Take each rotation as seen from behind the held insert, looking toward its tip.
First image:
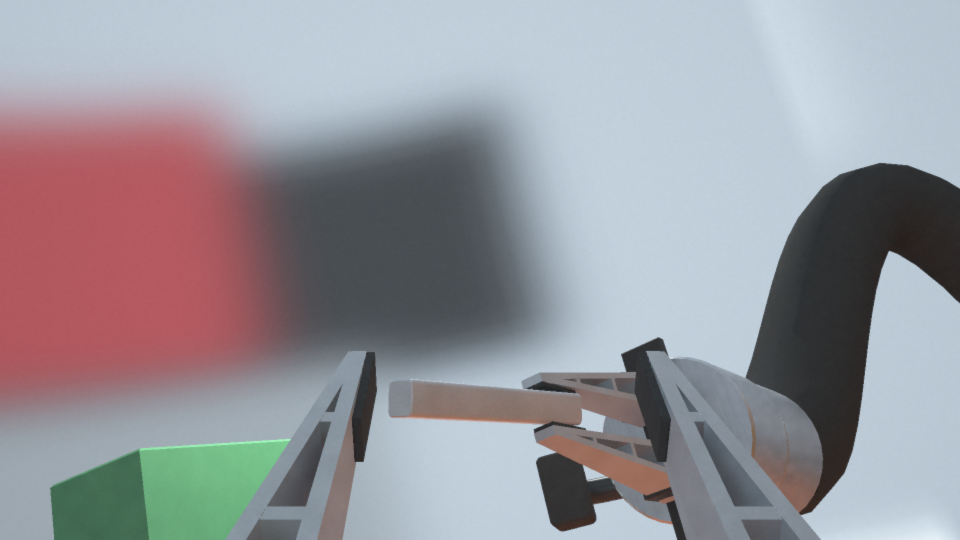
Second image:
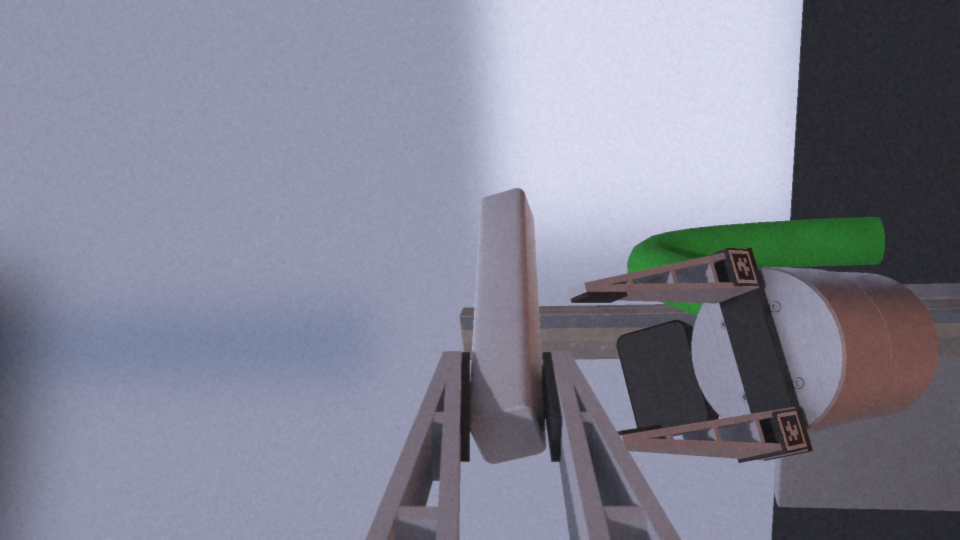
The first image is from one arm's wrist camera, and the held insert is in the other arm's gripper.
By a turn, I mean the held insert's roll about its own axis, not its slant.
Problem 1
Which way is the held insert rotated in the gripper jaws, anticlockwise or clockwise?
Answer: anticlockwise
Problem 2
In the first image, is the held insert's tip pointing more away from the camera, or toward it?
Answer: toward
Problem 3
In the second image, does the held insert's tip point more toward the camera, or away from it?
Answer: away
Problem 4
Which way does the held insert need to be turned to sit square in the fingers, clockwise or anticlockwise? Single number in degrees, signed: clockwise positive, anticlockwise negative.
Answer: 19
